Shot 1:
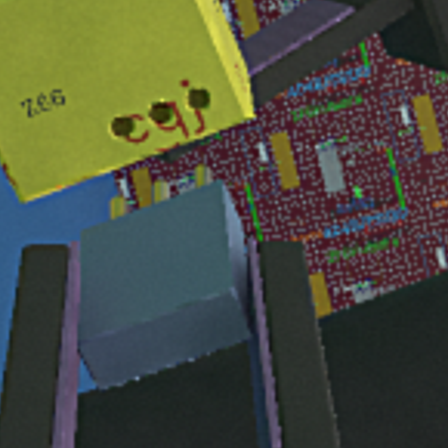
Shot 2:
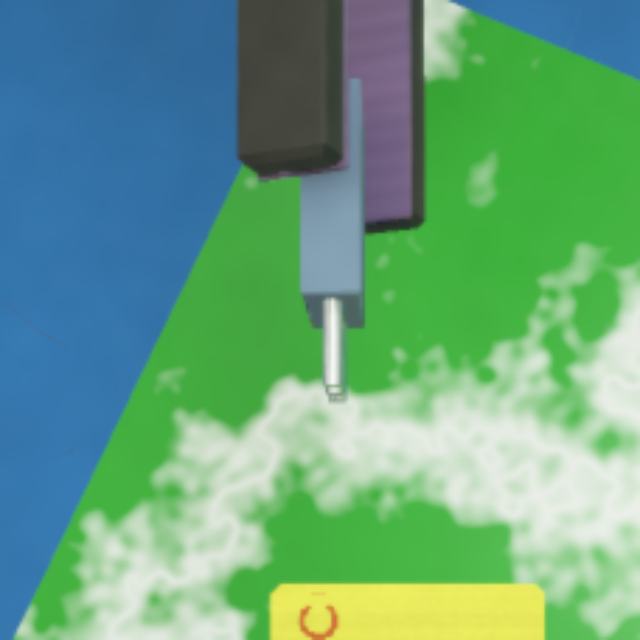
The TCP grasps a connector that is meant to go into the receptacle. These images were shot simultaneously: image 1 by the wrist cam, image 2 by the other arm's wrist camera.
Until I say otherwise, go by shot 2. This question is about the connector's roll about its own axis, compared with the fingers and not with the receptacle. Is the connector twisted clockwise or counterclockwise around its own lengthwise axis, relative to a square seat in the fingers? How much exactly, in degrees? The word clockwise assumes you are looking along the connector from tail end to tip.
21° counterclockwise
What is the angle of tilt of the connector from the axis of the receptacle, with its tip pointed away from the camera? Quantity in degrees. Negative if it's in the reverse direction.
0
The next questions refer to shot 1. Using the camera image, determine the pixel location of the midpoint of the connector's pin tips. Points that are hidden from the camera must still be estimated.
(160, 188)
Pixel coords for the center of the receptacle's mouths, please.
(159, 114)
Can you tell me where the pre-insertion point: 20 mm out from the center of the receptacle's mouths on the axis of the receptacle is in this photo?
(161, 188)
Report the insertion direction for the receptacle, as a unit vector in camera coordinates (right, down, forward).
[-0.02, -0.46, 0.89]
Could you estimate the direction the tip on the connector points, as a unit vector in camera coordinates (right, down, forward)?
[-0.03, -0.46, 0.89]
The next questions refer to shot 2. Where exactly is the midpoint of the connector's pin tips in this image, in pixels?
(335, 394)
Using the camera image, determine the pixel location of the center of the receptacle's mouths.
(331, 587)
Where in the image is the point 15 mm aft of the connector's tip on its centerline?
(334, 255)
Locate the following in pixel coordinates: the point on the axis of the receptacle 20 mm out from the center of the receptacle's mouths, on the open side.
(331, 401)
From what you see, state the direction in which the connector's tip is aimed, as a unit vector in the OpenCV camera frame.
[0.01, 1.00, -0.05]
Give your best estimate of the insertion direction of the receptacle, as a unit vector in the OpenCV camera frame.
[0.00, 1.00, -0.05]
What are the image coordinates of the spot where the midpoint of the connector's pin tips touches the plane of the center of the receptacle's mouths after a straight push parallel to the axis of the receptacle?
(335, 587)
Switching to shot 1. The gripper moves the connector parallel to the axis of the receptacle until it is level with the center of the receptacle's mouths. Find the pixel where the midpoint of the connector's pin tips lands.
(158, 110)
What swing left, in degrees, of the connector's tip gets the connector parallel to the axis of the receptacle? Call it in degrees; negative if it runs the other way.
0
